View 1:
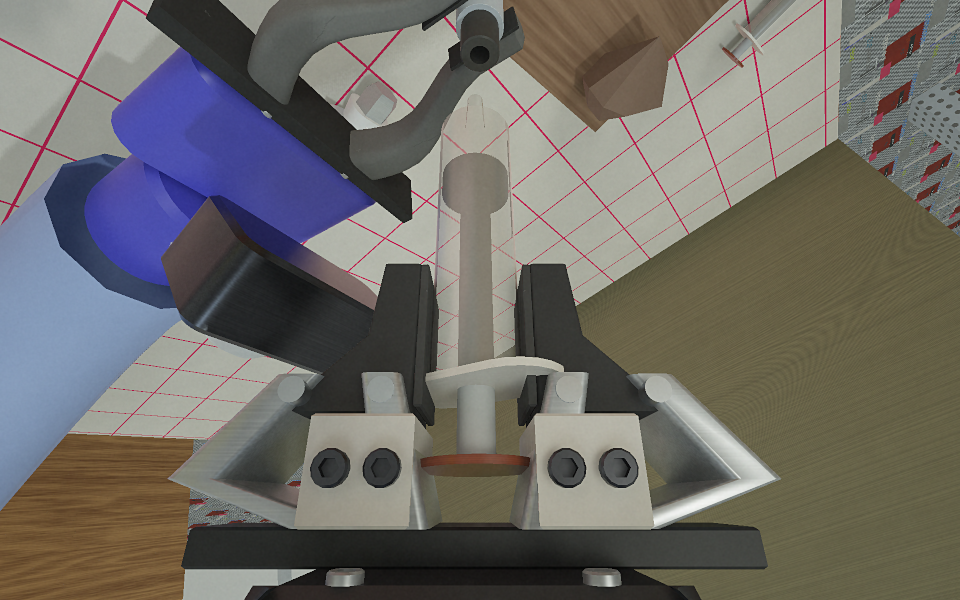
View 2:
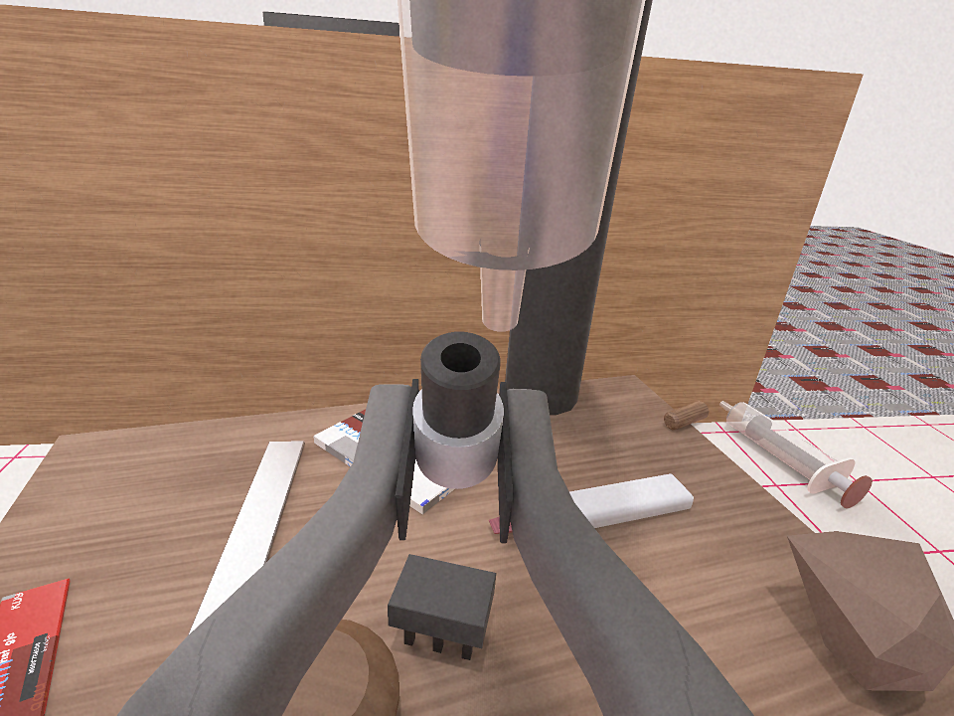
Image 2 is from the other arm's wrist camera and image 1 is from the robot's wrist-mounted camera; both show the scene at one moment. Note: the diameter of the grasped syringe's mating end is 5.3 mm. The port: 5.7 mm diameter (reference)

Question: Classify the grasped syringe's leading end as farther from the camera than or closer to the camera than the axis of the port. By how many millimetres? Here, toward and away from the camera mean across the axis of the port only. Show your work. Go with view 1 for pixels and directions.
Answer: View 1: leading end at (475, 100), port at (479, 55)
View 2: leading end at (500, 319), port at (460, 357)
Let g be the gap along the axis, d the offset away from view 1's camera, and s the offset to the right in view 1
s ≈ -1.3 mm
In view 1 it looks 11.4 mm out along the axis: 0.59 g + 0.81 d + 0.01 s = 11.4
In view 2 it looks 4.7 mm out along the axis: 0.69 g - 0.37 d + 0.63 s = 4.7
Solving: g = 11.2 mm, d = 5.9 mm
=> farther, 5.9 mm
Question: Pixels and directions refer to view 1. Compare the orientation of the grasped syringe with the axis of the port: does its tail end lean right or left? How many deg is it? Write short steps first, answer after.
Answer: Leading end at (475, 100)
50 mm back along its center line: (475, 245)
If it were straight, that would be at (474, 250)
The difference has a component of 1.5 px right
At about 4.23 px/mm, that's 1.5 / 4.23 = 0.4 mm
Its tail end leans asin(0.4 / 50) = 0° that way
=> 0°
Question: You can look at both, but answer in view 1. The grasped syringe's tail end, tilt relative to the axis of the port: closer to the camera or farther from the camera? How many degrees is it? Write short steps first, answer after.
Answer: If it were straight, the grasped syringe would be seen about 41° from end-on
It's seen about 38° from end-on
Its tail end leans 41 - 38 = 3° closer to the camera, so its leading end points farther from the camera
=> closer, 3°
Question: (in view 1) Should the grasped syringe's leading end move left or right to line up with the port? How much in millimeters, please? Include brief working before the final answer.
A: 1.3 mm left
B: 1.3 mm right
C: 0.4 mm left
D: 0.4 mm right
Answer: Leading end at (475, 100), port at (479, 55)
Gap along the axis ≈ 11.1 mm
Pushed straight in, it lands at (475, 73)
Its miss has a component of 4.4 px left
Scale that way ≈ 3.43 px/mm
Offset = 4.4 / 3.43 = 1.3 mm
=> B
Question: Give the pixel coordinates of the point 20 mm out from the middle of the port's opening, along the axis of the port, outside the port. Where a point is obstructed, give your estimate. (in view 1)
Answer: (479, 105)
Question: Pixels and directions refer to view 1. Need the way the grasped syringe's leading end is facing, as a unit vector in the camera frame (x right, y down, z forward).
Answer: [-0.01, -0.89, 0.46]
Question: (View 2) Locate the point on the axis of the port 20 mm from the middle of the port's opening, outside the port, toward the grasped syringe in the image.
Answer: (466, 234)
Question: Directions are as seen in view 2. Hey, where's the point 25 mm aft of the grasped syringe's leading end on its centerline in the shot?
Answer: (513, 96)
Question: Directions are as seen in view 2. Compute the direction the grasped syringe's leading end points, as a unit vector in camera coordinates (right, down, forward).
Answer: [-0.01, 0.71, 0.70]
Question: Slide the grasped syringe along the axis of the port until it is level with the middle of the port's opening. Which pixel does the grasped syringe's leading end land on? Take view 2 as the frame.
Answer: (493, 380)
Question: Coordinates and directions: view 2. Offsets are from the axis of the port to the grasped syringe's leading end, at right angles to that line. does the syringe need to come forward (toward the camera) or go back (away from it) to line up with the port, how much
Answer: back, 3.9 mm
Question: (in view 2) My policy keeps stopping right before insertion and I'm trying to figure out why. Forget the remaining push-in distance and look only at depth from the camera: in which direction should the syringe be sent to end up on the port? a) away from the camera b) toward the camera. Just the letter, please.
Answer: a
